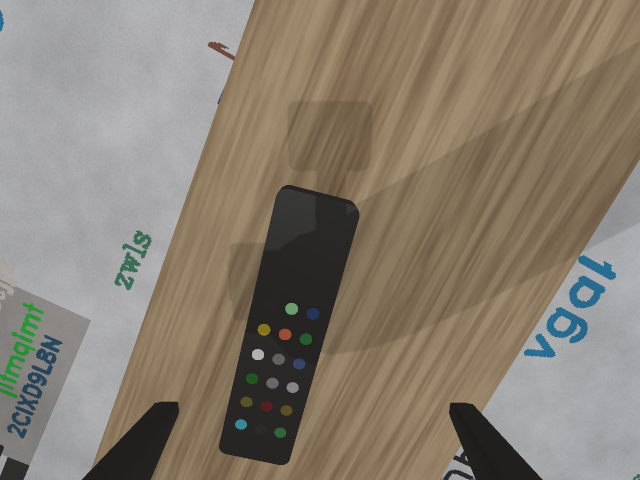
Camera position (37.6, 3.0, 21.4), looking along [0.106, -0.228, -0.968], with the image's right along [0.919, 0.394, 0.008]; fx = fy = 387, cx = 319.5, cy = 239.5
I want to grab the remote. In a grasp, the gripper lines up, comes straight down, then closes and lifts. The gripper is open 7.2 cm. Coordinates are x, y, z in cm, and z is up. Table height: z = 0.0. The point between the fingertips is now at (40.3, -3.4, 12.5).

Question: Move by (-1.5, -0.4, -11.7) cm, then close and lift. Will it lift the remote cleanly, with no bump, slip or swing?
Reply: Yes.
